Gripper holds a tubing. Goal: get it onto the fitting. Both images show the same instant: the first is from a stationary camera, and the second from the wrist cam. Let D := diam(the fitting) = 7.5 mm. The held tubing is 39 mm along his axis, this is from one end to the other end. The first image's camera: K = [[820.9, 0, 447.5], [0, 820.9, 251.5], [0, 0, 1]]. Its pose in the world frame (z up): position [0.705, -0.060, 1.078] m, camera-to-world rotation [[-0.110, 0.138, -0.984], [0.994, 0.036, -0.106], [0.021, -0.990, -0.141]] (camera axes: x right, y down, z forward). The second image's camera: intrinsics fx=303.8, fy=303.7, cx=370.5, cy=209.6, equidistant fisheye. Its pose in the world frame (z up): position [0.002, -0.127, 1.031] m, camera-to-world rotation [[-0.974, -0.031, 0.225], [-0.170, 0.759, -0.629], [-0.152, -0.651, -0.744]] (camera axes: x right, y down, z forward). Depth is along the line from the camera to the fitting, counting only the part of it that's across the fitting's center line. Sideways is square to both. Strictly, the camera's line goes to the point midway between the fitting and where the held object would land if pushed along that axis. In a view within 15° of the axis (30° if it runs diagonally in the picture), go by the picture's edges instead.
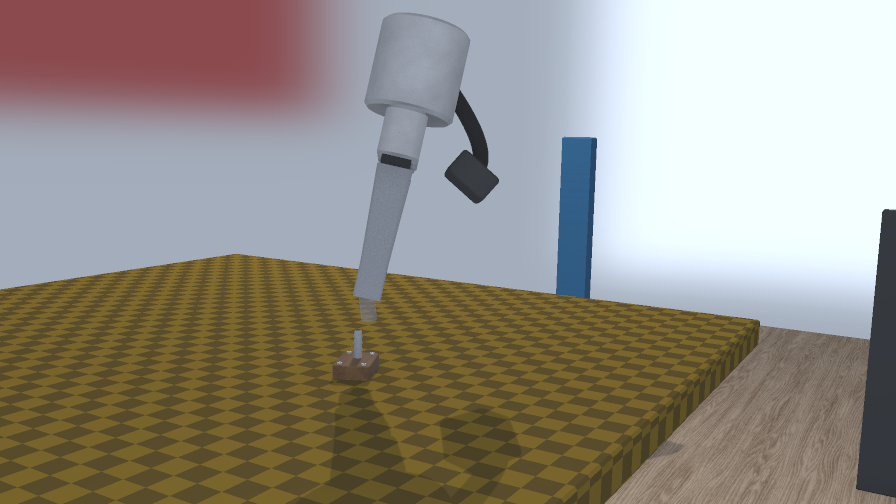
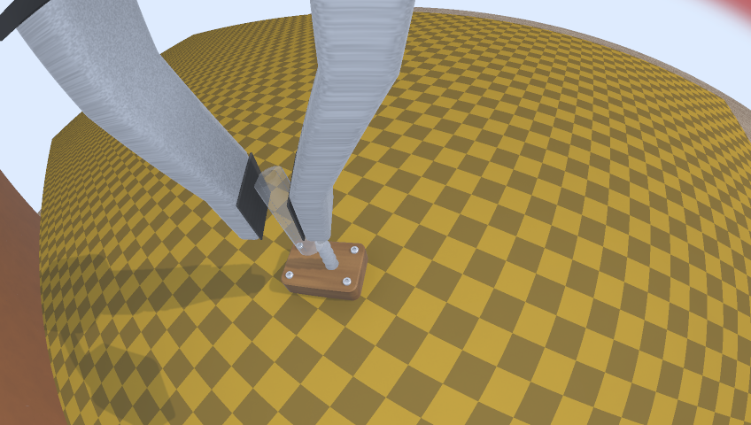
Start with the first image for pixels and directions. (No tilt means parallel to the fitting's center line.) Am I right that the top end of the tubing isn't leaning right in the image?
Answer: Yes

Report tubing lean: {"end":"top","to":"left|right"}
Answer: {"end":"top","to":"left"}

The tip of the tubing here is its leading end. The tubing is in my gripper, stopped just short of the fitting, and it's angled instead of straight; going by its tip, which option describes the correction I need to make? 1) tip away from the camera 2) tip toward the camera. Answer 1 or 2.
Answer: 2

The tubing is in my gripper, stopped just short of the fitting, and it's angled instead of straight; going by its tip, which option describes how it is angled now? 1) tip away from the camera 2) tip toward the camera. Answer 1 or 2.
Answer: 1
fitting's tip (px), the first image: (358, 331)
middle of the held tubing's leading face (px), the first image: (369, 319)
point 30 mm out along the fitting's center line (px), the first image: (358, 295)
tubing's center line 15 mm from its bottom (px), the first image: (367, 302)
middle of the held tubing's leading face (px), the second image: (312, 244)
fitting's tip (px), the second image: (320, 241)
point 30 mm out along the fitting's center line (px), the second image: (300, 199)
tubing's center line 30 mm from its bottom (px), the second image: (279, 195)
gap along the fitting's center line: 9.9 mm
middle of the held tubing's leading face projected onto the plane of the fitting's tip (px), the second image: (318, 256)
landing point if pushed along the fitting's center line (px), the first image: (369, 331)
